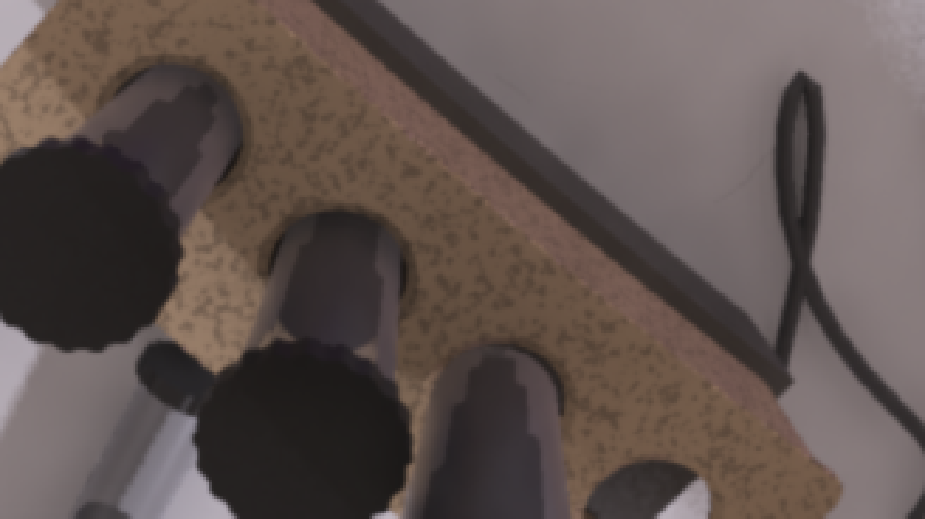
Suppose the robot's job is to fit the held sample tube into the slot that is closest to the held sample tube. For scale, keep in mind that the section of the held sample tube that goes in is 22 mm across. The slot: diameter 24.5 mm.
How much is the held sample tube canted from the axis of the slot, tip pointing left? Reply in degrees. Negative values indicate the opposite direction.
-3
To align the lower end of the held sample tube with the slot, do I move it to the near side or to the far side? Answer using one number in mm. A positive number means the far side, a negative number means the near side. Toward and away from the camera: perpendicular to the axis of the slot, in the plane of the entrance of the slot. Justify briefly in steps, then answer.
Tip at (493, 404), slot at (498, 407)
Gap along the axis ≈ 7.0 mm
Pushed straight in, it lands at (491, 388)
Its miss has a component of 19.5 px to the near side
Scale that way ≈ 4.85 px/mm
Offset = 19.5 / 4.85 = 4.0 mm
=> 4.0
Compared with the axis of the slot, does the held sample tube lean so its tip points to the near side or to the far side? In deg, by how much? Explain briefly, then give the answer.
If it were straight, the held sample tube would be seen about 25° from end-on
It's seen about 17° from end-on
Its tail end leans 25 - 17 = 8° to the near side, so its tip points to the far side
=> Far side, 8 degrees
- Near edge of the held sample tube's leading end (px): (487, 352)
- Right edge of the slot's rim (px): (566, 397)
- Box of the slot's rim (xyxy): [429, 346, 566, 464]
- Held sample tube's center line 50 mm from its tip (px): (487, 506)
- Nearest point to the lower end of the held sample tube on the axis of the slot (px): (500, 423)
